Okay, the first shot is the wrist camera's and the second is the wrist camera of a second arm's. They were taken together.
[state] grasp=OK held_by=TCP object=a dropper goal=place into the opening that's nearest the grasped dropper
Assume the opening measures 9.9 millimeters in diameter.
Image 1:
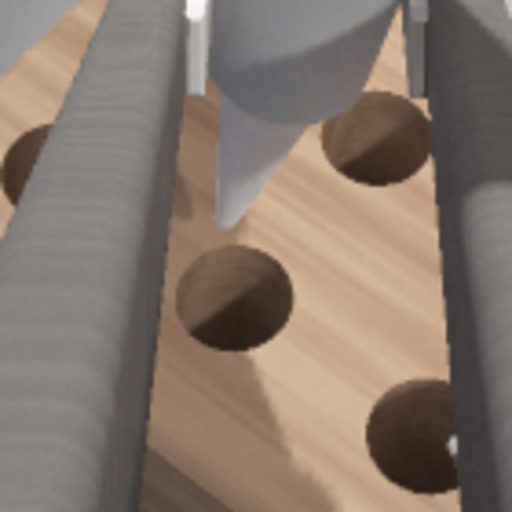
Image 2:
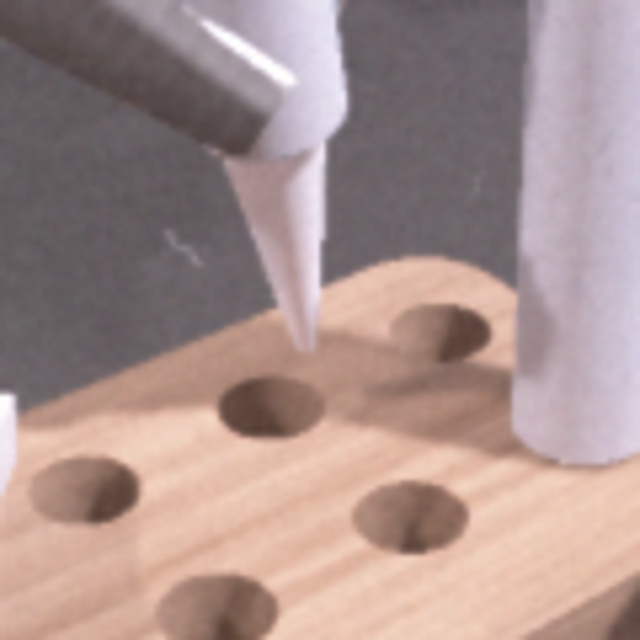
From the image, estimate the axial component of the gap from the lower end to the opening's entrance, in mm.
6.8 mm

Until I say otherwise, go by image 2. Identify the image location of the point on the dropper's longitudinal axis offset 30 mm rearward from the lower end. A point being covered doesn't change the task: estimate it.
(261, 74)

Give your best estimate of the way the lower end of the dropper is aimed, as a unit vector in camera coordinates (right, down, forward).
[0.10, 0.78, 0.61]

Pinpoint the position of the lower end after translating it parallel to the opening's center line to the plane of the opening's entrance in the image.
(308, 408)

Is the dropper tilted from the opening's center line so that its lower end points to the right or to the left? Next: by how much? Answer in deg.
Right, 6°

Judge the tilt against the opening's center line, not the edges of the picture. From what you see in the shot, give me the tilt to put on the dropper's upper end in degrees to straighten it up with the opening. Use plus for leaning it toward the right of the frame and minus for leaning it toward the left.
6°

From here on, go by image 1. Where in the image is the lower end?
(225, 218)

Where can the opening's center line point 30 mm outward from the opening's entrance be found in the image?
(229, 87)

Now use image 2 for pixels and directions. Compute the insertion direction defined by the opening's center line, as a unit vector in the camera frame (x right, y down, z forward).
[-0.01, 0.88, 0.47]

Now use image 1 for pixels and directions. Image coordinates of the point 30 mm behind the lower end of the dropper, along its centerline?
(296, 22)

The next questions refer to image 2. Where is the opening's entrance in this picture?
(271, 407)

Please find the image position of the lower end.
(307, 346)

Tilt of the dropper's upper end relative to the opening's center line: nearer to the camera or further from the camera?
Nearer

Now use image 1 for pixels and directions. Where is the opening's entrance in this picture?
(234, 297)

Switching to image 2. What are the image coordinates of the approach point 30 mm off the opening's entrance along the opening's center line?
(263, 113)

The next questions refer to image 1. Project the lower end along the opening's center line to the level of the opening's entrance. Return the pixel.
(227, 262)
